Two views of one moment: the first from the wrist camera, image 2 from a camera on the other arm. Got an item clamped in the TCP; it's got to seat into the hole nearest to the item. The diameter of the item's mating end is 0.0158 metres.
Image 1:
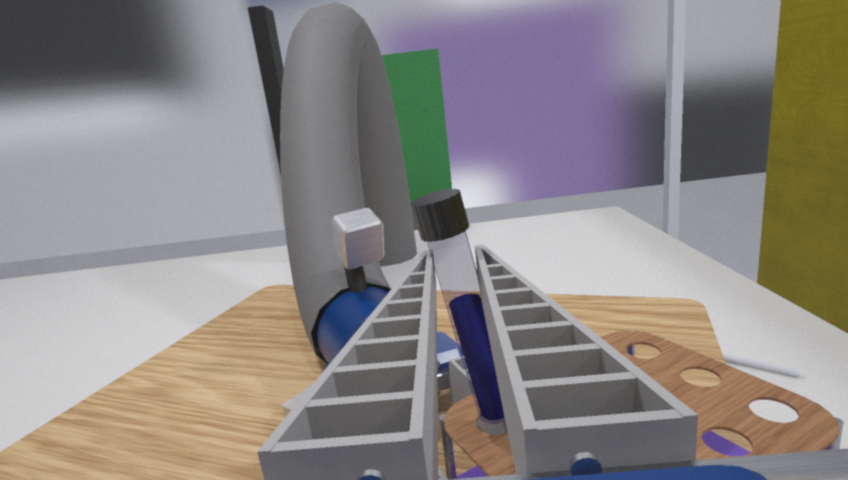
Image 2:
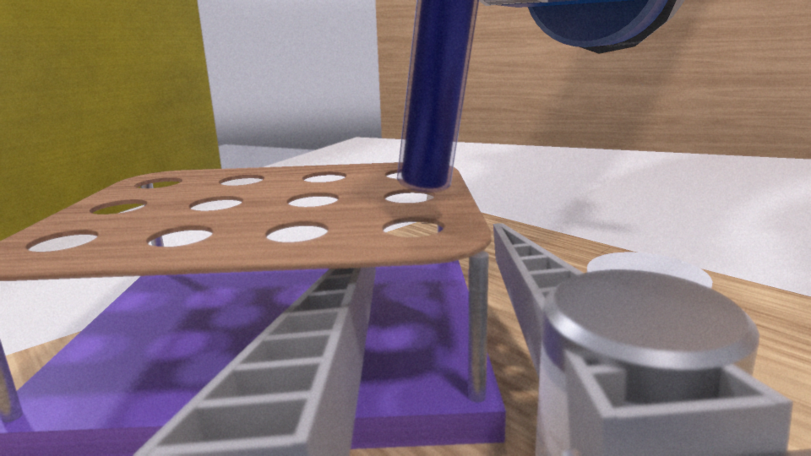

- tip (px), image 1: (496, 412)
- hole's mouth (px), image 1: (494, 421)
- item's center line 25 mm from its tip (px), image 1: (482, 363)
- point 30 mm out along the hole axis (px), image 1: (489, 363)
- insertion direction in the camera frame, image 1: [0.11, 0.95, 0.29]
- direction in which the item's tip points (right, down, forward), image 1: [0.27, 0.92, 0.28]
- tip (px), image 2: (423, 184)
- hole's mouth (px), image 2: (413, 226)
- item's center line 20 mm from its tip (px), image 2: (432, 115)
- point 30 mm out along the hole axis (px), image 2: (410, 120)
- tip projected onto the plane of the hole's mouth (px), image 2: (424, 218)
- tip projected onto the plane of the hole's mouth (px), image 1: (498, 433)
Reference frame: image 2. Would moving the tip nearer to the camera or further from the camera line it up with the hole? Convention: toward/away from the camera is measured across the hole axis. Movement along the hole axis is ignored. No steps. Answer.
nearer
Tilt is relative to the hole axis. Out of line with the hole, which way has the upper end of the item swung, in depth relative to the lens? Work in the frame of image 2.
Toward the lens
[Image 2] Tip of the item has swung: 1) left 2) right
1
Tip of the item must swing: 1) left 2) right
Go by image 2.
2
